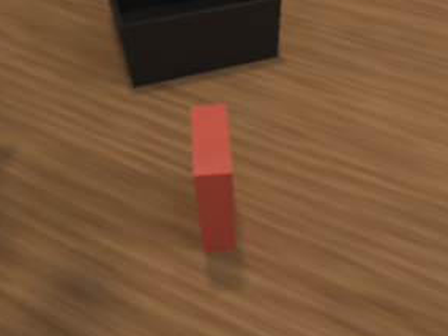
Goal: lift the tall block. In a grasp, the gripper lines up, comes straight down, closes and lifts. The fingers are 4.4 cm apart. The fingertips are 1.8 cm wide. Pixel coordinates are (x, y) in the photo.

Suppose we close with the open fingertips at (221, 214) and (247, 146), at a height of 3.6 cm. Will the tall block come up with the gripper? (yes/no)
no
